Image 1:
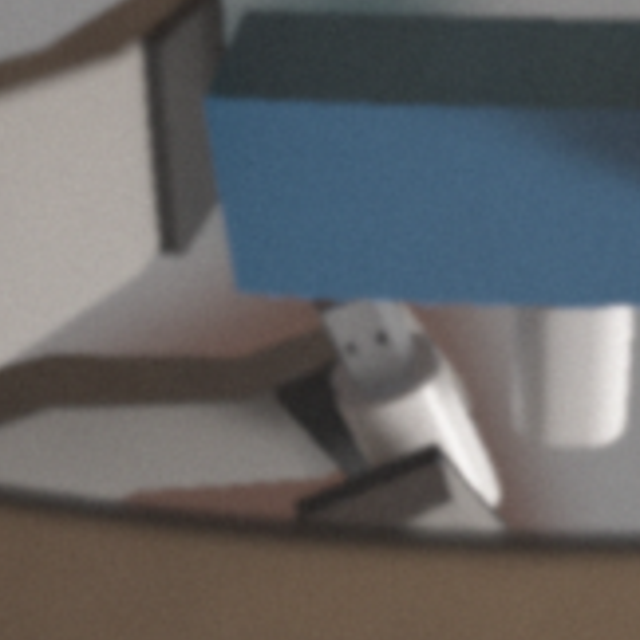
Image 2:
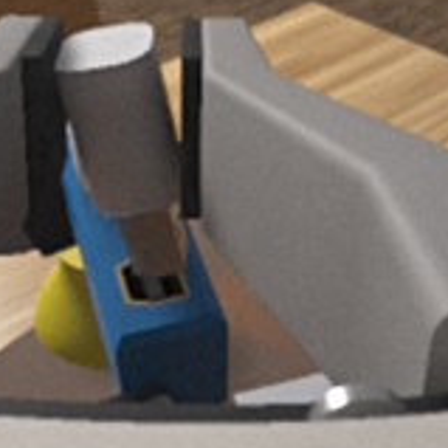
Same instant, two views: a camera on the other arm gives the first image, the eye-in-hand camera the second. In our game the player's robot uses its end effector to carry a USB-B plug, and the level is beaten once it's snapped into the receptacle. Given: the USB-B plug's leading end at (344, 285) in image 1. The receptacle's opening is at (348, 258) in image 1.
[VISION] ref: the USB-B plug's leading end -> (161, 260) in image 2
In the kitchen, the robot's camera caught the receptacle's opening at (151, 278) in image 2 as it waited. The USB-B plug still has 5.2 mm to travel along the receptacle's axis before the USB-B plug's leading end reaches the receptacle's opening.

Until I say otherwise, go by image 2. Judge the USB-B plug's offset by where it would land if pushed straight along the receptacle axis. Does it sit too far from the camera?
No.

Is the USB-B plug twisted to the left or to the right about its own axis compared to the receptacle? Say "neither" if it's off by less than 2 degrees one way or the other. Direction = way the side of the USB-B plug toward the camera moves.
Left

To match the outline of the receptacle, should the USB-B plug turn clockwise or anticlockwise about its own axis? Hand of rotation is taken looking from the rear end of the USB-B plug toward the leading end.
Anticlockwise

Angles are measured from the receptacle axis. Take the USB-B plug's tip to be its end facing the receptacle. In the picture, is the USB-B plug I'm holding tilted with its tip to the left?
No

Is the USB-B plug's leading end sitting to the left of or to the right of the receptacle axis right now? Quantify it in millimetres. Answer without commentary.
1.7 mm right

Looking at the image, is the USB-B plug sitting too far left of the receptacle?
No

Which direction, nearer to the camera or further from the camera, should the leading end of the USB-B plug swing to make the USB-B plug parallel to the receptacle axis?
Further
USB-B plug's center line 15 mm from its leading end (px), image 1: (392, 386)
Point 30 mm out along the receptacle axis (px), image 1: (370, 445)
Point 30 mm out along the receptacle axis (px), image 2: (135, 132)
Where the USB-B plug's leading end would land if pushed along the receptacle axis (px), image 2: (163, 281)
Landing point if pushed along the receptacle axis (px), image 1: (339, 249)
